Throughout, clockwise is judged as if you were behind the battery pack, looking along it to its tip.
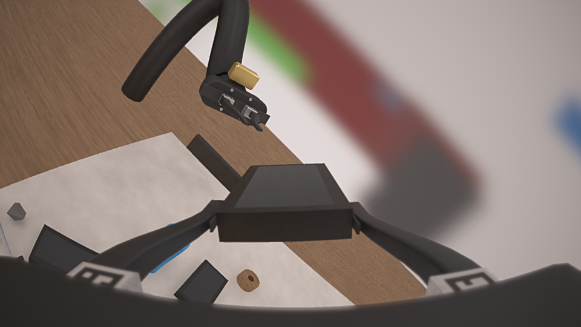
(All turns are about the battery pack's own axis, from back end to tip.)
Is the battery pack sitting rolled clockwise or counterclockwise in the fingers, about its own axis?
counterclockwise

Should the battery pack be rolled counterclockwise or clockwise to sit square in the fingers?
clockwise
